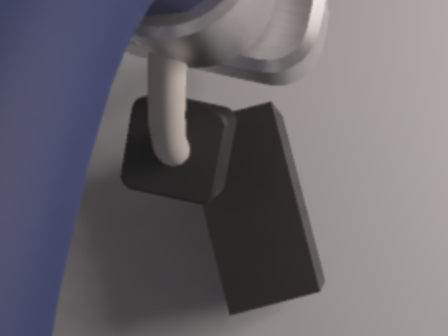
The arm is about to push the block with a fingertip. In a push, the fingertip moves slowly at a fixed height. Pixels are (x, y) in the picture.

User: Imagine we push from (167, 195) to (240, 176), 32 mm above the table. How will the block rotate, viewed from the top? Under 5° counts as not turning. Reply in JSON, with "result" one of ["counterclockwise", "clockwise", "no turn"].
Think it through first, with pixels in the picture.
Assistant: In the picture, it goes mostly right.
The center of mass is at (258, 207).
The push's line passes above the center of mass.
Pushing right, above the center of mass, turns it clockwise.
Answer: {"result": "clockwise"}
